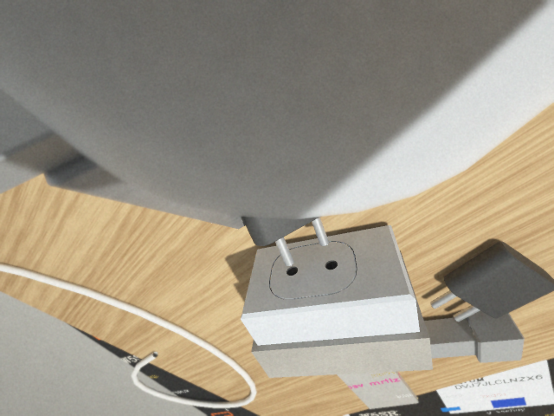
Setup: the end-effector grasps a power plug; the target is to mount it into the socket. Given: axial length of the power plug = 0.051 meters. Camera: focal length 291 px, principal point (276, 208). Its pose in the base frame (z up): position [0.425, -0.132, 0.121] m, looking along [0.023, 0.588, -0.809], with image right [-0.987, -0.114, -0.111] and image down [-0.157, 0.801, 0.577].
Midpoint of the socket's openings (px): (311, 268)
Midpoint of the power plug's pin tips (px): (307, 253)
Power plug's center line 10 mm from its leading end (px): (300, 236)
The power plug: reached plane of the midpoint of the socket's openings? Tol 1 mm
No
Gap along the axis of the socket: 7.0 mm
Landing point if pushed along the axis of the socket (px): (311, 264)
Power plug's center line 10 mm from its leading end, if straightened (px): (301, 237)
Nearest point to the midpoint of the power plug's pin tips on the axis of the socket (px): (307, 257)
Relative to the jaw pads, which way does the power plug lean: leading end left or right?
Left
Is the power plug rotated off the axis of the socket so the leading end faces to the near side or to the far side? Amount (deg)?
Near side, 8°
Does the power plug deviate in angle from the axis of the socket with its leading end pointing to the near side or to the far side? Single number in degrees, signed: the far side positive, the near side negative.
-8
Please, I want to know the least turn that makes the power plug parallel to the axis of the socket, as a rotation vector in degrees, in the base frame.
[-7, -3, -3]
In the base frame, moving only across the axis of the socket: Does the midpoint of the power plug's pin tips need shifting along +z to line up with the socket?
Yes
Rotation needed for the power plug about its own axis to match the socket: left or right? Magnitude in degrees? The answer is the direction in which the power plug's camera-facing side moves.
Left, 31°
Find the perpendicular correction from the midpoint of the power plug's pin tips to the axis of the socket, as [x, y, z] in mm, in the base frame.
[0.1, 0.0, 2.5]
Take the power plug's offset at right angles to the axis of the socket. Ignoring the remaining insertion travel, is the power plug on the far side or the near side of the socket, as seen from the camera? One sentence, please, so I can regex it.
It is on the far side.
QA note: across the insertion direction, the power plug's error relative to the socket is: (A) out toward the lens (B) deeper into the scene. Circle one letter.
B
